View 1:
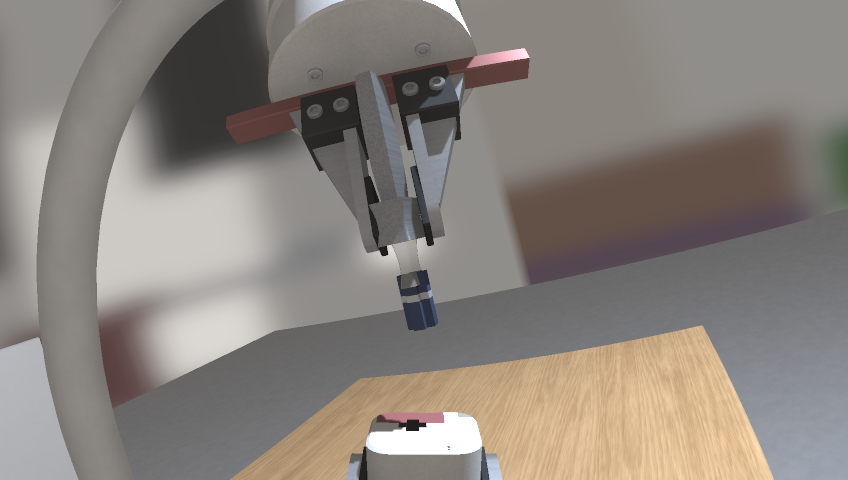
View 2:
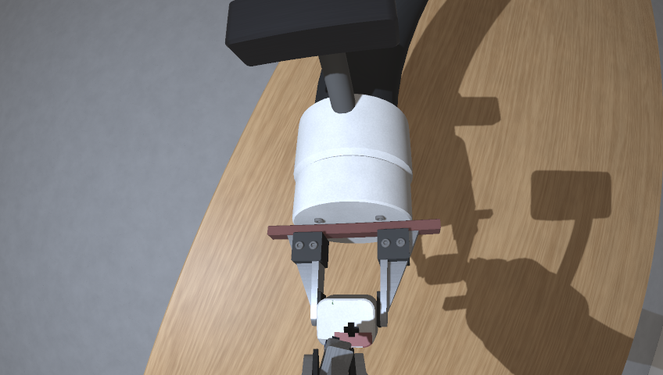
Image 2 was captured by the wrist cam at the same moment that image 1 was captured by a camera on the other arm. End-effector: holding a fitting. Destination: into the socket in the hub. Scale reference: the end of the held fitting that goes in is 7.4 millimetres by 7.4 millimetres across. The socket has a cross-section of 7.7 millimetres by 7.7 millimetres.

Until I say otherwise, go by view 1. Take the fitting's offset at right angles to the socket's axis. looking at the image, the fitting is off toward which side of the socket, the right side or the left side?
the right side
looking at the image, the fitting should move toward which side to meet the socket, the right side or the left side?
the left side
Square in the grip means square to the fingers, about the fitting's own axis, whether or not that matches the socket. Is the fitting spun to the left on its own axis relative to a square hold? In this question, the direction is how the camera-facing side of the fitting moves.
yes
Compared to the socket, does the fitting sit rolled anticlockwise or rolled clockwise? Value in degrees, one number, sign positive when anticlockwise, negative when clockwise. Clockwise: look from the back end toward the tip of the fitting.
-16
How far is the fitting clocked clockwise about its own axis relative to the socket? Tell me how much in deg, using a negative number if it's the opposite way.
16
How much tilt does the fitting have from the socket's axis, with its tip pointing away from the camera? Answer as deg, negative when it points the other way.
-1
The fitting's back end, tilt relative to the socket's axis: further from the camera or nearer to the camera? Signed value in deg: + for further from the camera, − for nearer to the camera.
1
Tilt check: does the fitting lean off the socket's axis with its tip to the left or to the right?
right
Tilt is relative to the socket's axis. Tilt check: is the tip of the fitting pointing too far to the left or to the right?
right
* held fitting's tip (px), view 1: (423, 326)
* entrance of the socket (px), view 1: (412, 425)
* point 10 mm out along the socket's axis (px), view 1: (412, 391)
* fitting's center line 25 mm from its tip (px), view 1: (402, 233)
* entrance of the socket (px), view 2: (351, 329)
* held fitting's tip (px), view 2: (333, 344)
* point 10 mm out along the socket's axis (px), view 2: (347, 334)
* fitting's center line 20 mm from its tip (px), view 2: (334, 358)
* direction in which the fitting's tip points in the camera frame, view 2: [0.00, 0.15, 0.99]
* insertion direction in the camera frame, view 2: [0.21, 0.16, 0.96]
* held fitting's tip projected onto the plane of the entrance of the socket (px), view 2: (345, 330)
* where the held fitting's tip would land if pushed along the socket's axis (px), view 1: (423, 424)
